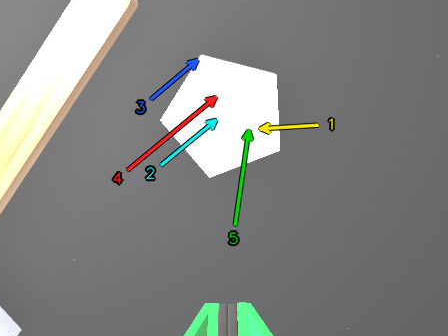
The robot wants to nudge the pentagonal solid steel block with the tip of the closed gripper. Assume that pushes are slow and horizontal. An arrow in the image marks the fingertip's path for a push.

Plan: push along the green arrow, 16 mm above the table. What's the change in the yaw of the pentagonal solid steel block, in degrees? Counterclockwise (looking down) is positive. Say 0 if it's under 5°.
12

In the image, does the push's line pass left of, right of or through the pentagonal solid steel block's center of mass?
Right of it

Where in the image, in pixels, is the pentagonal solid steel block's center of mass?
(225, 113)

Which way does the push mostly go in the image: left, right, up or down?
up

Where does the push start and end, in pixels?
From (235, 224) to (248, 131)
